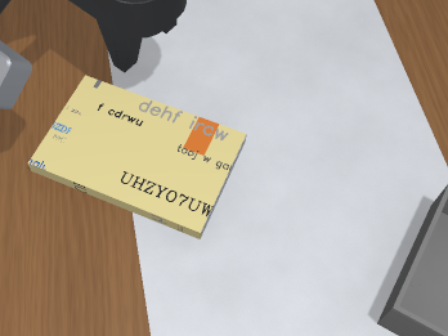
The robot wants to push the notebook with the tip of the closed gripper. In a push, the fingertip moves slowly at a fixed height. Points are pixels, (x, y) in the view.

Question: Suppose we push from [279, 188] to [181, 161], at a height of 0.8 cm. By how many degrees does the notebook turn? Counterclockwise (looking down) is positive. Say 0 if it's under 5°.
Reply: 0
